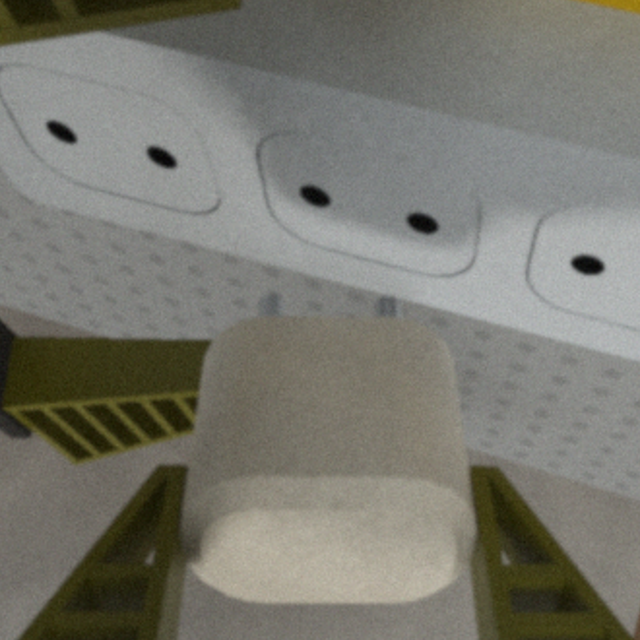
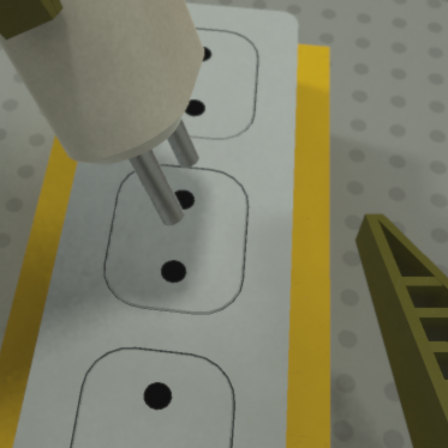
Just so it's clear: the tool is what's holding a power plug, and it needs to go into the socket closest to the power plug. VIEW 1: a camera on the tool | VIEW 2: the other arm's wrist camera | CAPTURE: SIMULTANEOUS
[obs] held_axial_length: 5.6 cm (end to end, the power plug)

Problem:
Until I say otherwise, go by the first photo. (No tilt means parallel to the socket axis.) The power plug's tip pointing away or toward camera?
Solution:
away
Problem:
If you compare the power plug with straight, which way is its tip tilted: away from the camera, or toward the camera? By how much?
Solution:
Away from the camera, 32 degrees
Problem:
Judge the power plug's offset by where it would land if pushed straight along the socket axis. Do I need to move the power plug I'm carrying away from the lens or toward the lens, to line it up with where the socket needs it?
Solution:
I need to move it toward the lens.
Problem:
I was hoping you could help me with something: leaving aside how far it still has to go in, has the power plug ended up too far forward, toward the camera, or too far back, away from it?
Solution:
back
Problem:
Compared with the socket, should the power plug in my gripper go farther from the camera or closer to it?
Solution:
It should go closer to the camera.
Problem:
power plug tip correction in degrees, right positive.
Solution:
11
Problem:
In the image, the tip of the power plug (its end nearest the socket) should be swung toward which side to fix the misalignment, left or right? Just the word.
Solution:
right
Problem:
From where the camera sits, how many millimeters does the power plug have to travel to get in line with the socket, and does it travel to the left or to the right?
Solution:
1 mm, to the right
